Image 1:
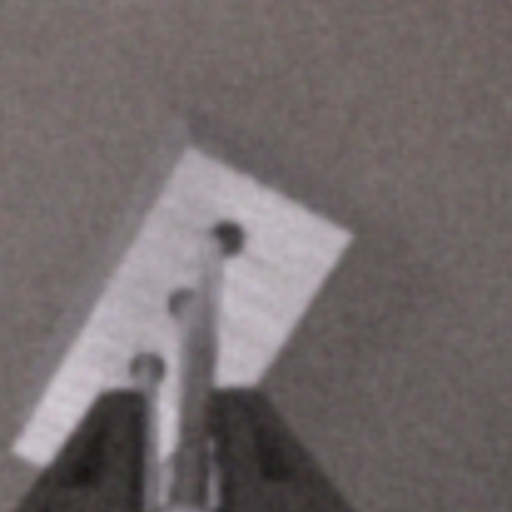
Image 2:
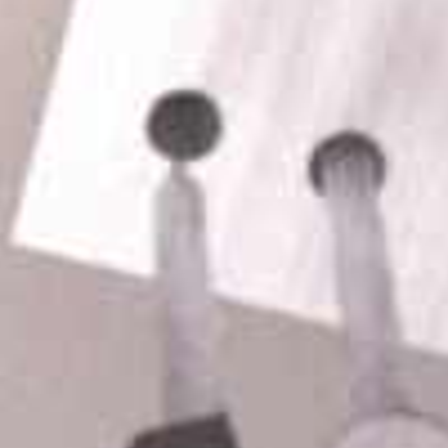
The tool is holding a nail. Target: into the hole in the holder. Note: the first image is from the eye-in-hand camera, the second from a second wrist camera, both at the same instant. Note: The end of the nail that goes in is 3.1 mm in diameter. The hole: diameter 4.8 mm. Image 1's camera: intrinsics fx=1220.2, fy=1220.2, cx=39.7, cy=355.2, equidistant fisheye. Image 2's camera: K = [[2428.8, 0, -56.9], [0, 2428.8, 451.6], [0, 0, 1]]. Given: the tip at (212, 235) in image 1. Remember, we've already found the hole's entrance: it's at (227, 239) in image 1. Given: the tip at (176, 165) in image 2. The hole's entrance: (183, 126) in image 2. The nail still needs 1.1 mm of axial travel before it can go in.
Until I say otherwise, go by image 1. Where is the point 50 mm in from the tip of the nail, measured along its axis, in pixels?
(192, 458)
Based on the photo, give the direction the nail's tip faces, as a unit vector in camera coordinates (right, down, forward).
[0.16, -0.45, 0.88]
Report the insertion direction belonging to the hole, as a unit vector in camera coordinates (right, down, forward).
[0.09, -0.44, 0.89]
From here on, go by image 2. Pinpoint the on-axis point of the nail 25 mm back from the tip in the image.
(188, 365)
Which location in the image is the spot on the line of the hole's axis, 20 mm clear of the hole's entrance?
(180, 252)
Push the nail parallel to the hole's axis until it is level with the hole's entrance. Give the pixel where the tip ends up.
(176, 159)
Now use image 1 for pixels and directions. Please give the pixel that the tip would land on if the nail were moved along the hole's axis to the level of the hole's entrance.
(211, 232)
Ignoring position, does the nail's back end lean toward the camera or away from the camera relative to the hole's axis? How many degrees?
away, 1 degree
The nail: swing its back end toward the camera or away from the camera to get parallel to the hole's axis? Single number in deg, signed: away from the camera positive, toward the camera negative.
-1
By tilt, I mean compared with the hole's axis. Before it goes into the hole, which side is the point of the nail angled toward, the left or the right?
It's angled toward the right.
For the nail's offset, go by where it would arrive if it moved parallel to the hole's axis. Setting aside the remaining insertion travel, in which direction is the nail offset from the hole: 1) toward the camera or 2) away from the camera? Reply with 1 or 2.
1
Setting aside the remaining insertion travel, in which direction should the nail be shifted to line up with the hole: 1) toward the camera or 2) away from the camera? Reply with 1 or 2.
2
